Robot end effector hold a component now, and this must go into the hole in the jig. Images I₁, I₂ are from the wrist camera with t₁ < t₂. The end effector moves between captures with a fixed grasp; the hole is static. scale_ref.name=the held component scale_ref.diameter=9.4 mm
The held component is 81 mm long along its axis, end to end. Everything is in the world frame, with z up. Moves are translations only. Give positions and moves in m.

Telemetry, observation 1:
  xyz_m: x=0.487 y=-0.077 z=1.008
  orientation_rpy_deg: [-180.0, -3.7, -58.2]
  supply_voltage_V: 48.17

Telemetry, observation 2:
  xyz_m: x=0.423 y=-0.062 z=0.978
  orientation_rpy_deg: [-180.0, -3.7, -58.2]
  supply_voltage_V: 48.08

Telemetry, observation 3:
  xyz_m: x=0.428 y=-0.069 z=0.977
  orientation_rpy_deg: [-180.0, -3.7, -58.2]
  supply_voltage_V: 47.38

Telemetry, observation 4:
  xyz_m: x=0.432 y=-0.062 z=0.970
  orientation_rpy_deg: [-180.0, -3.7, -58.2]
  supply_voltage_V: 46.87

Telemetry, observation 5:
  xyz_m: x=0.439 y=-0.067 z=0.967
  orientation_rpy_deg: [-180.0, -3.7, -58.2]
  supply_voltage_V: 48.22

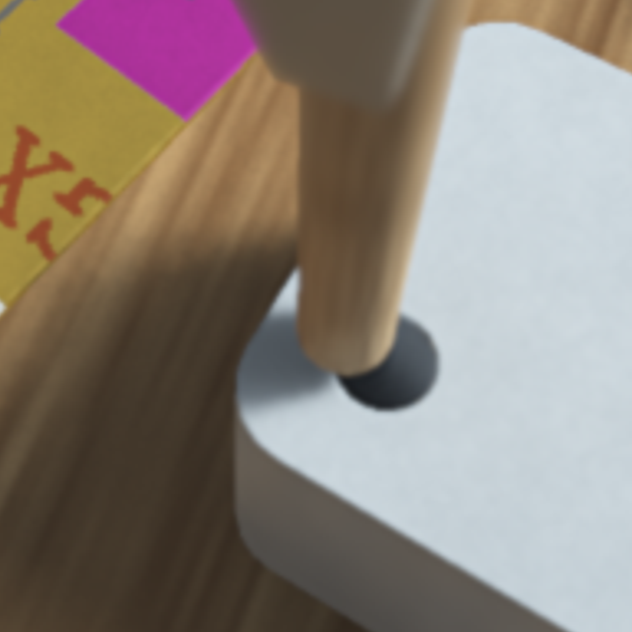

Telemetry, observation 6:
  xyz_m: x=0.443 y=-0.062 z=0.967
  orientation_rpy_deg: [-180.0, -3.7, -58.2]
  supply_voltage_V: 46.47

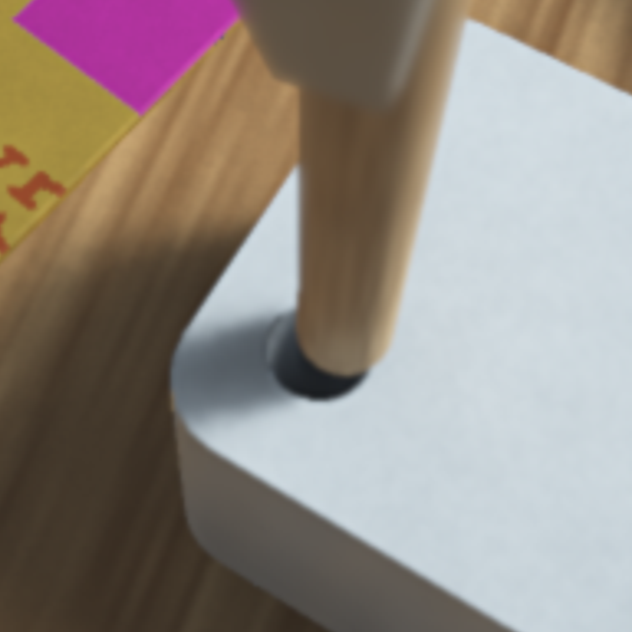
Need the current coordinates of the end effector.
x=0.443 y=-0.062 z=0.967
